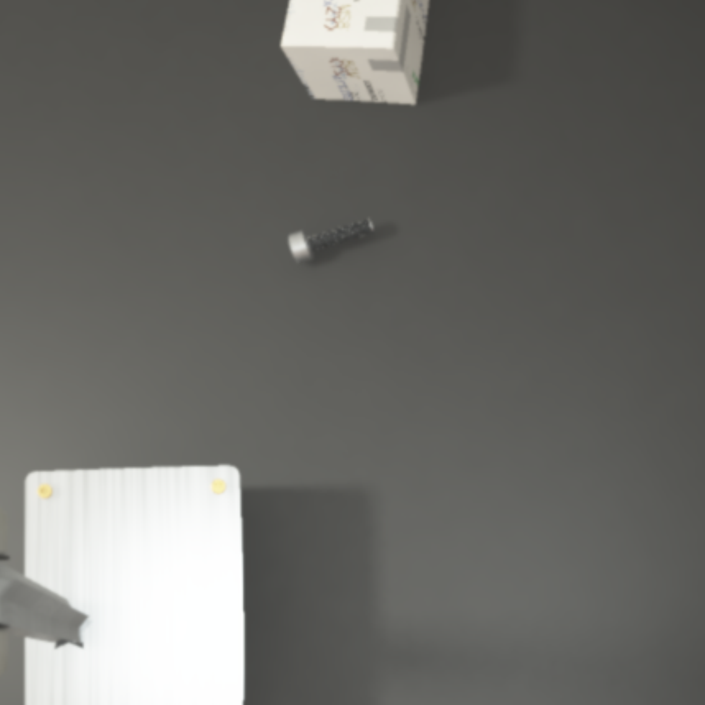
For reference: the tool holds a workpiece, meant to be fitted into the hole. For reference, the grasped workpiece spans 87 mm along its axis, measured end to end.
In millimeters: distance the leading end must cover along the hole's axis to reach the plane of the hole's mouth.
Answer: Hard to tell from nearly end-on: probably 0 to 21 mm. A side view would settle it.

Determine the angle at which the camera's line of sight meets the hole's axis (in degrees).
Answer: 10°

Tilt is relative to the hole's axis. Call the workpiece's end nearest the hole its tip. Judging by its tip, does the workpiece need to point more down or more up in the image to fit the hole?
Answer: up

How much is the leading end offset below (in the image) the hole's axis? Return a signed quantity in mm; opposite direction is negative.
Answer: -1.4

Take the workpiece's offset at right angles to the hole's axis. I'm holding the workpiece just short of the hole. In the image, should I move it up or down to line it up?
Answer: down

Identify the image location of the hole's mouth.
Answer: (69, 628)

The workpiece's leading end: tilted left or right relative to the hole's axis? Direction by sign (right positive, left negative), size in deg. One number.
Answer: -1

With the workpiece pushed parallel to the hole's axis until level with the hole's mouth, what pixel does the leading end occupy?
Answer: (68, 623)
